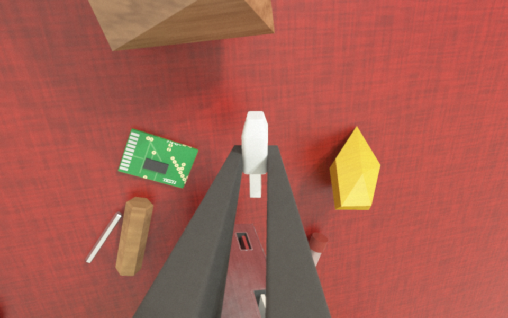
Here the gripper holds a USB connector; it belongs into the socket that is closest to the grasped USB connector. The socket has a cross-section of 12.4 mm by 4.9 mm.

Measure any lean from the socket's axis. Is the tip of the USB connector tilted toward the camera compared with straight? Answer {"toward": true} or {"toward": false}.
{"toward": false}
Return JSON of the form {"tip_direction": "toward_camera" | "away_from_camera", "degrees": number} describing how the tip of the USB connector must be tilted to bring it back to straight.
{"tip_direction": "toward_camera", "degrees": 3}
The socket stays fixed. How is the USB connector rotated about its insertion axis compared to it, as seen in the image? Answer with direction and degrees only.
clockwise 16 degrees
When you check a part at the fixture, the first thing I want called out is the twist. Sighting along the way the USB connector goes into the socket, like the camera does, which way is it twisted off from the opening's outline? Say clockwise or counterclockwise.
clockwise
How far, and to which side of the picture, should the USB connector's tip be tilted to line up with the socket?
8° to the left
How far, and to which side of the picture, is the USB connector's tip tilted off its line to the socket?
8° to the right
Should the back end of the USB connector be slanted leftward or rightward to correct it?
It should be slanted rightward.
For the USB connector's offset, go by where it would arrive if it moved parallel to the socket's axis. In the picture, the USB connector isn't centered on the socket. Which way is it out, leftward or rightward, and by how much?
Rightward, 2.0 mm
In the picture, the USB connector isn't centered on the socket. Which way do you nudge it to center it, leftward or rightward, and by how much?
Leftward, 2.0 mm
